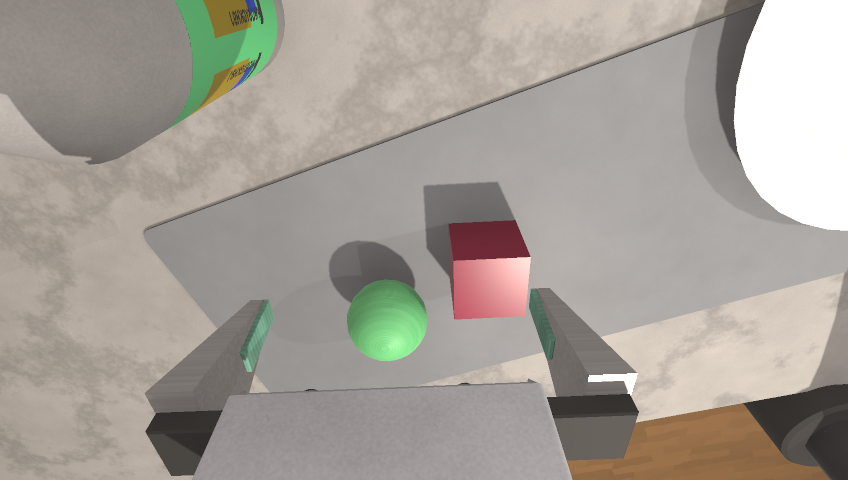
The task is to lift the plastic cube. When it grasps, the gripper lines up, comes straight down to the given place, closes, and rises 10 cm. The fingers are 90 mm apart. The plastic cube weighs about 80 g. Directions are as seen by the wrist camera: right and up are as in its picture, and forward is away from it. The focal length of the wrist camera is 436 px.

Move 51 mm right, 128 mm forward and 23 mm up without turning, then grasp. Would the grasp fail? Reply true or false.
false

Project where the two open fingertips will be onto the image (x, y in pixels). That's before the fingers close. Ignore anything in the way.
(420, 240) and (559, 235)

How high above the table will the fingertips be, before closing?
14 mm

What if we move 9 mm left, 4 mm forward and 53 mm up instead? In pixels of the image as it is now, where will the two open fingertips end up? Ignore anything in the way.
(251, 159) and (501, 148)

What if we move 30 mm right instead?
(358, 308) and (616, 297)

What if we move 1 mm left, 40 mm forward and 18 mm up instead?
(302, 253) and (506, 245)

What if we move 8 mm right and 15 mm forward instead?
(306, 301) and (540, 292)
